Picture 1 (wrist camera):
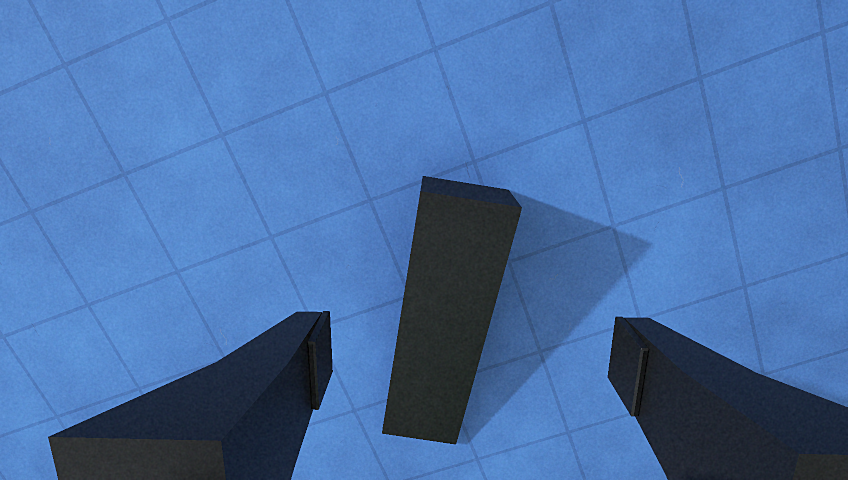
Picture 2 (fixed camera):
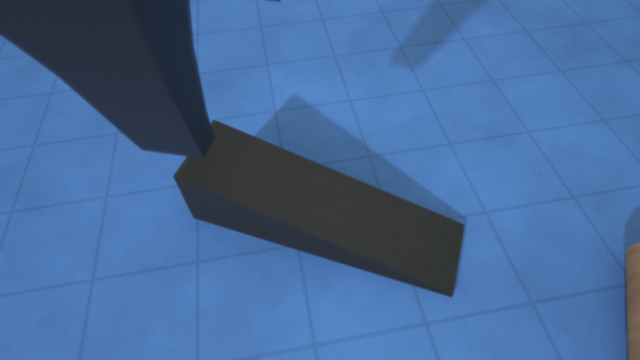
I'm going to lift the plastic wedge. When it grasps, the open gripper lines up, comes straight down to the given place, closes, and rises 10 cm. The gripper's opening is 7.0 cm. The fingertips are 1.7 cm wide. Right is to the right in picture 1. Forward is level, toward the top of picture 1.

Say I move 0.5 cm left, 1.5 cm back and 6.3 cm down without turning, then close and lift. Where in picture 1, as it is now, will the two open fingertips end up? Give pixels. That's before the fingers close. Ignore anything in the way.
(354, 298) and (538, 301)

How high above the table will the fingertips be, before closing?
1.9 cm

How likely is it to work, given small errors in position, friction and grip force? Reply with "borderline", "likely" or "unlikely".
borderline

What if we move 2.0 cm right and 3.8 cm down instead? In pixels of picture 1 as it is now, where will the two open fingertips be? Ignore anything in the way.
(414, 285) and (631, 289)

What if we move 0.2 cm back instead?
(332, 349) and (609, 354)

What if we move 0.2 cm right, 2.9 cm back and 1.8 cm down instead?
(355, 399) and (588, 404)

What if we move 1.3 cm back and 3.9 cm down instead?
(357, 320) and (566, 324)

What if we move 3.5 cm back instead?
(338, 457) and (596, 463)

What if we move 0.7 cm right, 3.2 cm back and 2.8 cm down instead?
(376, 388) and (593, 392)

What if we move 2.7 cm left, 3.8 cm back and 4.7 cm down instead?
(289, 372) and (481, 376)

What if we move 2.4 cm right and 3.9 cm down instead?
(428, 285) and (644, 289)
